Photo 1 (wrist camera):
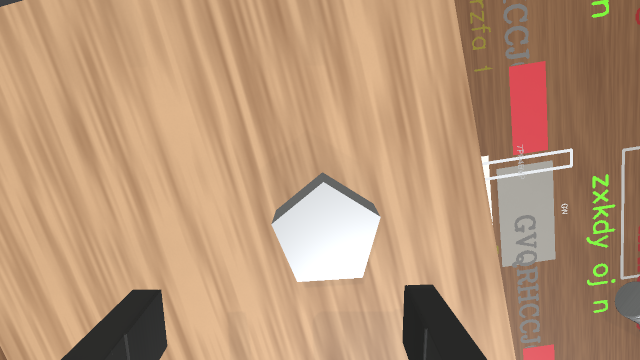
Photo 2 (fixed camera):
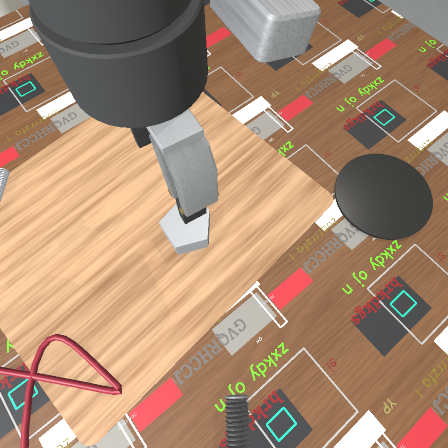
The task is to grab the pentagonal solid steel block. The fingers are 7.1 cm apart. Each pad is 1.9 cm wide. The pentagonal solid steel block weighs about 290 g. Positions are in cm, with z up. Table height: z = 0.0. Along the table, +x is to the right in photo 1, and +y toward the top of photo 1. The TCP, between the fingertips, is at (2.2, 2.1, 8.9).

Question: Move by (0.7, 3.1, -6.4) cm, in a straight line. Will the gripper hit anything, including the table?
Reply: No.
